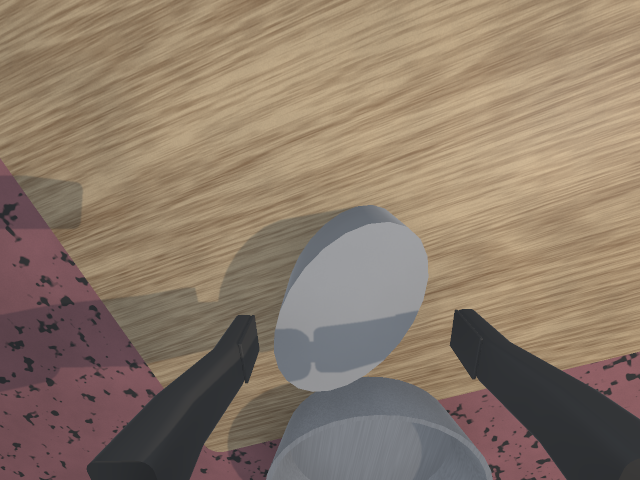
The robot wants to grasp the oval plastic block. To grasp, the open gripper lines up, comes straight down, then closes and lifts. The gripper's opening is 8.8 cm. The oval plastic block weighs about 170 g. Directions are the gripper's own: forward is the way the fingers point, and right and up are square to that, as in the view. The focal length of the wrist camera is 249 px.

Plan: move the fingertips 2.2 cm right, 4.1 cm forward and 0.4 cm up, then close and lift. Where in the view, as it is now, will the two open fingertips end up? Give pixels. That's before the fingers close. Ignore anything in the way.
(309, 282) and (456, 278)

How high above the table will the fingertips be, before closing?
0.4 cm

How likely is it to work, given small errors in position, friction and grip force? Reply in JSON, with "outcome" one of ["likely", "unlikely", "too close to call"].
{"outcome": "unlikely"}

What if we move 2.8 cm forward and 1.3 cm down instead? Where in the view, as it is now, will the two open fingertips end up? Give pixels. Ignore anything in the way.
(272, 319) and (425, 315)

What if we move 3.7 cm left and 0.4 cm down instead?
(179, 341) and (368, 337)
